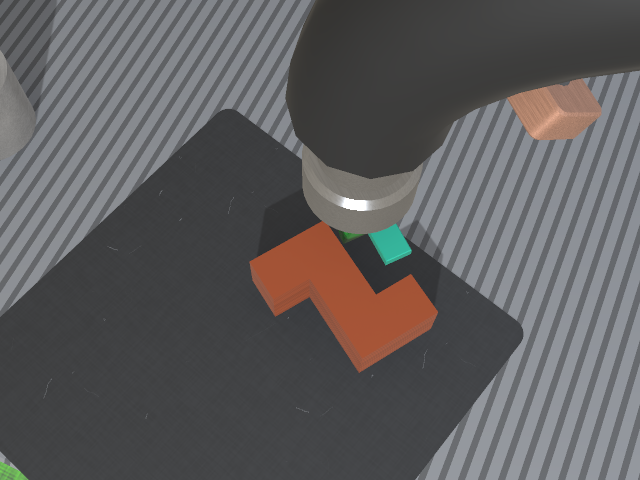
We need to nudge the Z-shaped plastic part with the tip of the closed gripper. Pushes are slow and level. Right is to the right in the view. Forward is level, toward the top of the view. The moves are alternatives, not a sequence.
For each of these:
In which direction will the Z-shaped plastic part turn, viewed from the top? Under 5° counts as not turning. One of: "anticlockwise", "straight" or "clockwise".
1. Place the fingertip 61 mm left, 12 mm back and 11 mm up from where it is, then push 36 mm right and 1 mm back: clockwise
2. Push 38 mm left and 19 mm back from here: anticlockwise
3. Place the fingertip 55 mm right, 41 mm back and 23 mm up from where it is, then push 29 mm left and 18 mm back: clockwise
